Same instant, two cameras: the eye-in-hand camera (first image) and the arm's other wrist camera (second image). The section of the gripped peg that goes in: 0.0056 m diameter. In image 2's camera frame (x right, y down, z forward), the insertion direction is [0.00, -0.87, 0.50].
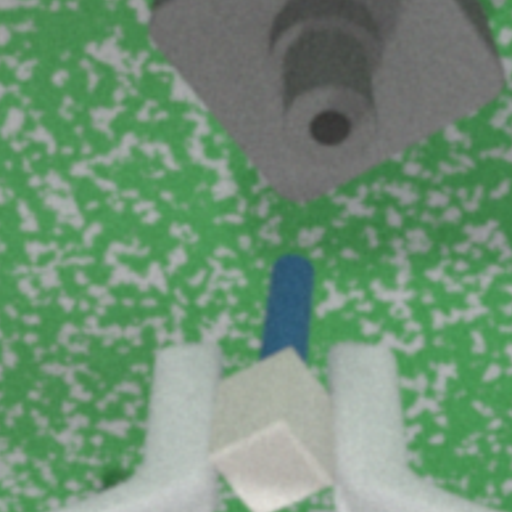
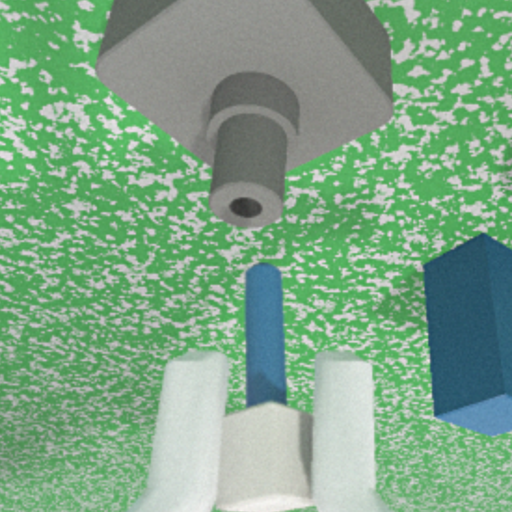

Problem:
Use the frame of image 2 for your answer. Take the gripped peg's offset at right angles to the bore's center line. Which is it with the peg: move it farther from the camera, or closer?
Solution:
Move it farther from the camera, 9.8 mm.
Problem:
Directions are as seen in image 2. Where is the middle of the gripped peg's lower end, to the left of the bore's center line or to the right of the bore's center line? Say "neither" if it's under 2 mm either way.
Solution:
right
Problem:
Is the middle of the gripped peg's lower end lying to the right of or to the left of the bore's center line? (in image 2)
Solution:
right
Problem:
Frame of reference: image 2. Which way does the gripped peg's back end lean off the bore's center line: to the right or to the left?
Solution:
right
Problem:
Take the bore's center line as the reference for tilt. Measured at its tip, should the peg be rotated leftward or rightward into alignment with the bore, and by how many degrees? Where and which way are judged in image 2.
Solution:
Rightward, 5°
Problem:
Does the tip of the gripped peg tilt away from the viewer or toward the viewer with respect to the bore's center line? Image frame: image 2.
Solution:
toward
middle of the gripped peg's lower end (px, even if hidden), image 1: (293, 268)
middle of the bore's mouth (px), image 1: (330, 128)
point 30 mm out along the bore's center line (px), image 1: (340, 271)
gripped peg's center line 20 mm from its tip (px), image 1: (281, 375)
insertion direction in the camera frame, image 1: [0.00, -0.43, 0.90]
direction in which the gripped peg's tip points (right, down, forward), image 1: [0.08, -0.38, 0.92]
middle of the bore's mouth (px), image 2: (245, 207)
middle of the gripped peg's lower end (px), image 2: (263, 268)
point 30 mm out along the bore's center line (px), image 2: (230, 363)
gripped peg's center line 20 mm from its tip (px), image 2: (266, 396)
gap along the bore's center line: 18.4 mm
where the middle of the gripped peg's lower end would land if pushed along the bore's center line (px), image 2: (270, 174)
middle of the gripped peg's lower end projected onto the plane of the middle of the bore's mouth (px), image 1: (291, 183)
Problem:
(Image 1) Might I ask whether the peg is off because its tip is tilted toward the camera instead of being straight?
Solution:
No
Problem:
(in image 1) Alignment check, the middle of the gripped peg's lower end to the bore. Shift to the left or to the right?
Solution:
right
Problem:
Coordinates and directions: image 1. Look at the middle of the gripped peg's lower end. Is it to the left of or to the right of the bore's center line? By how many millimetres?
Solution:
5.7 mm left
